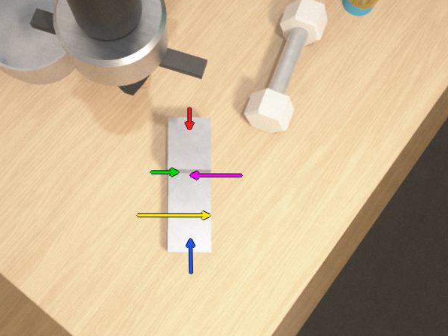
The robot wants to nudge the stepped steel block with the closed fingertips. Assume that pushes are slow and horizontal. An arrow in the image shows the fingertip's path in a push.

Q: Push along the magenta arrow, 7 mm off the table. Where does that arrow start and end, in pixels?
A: From [241, 175] to [191, 175]

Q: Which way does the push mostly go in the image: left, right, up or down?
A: left

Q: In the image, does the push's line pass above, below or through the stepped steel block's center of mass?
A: Through it

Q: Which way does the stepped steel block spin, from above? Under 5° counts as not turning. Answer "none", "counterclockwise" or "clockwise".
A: none
